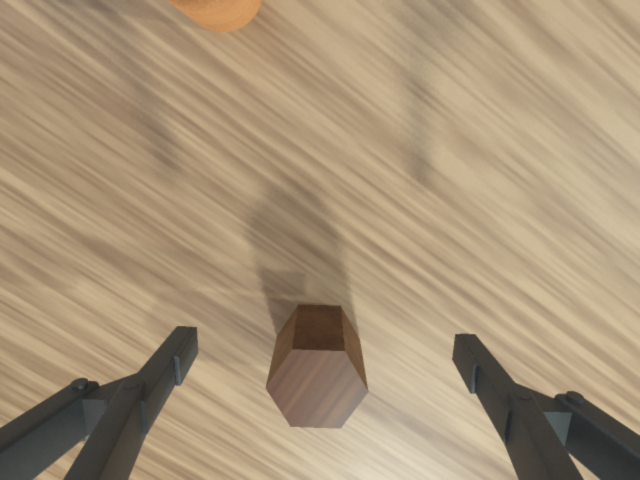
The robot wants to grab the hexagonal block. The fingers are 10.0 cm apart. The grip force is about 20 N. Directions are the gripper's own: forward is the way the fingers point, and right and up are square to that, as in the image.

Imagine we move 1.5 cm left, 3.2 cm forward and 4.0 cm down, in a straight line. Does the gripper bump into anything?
No.
